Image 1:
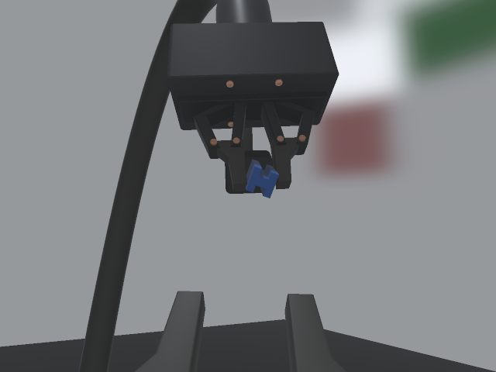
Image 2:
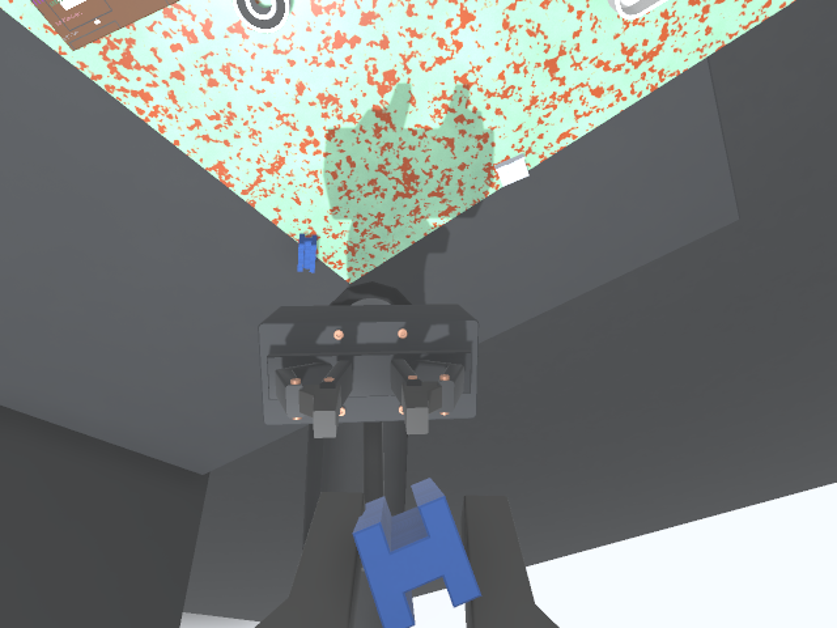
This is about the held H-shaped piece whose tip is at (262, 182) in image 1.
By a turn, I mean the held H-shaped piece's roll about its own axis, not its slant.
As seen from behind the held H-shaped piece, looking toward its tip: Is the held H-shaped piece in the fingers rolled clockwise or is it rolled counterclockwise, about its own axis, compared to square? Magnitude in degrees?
Counterclockwise, 22.1 degrees
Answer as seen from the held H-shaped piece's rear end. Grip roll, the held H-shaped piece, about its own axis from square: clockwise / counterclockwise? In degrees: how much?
Counterclockwise, 22.1 degrees
